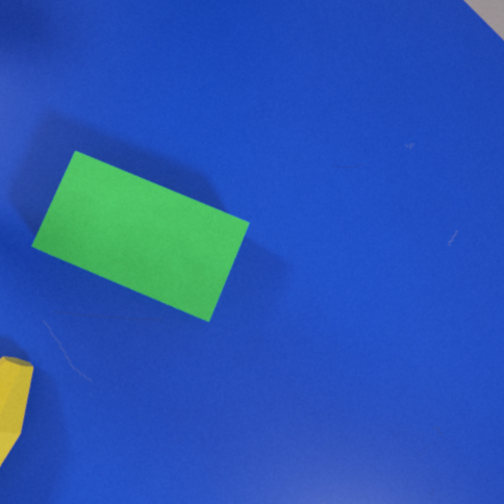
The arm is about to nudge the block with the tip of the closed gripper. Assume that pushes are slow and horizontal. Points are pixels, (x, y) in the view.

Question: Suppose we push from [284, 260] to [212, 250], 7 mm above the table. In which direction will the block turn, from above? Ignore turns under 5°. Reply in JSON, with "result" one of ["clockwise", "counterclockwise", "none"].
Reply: {"result": "none"}
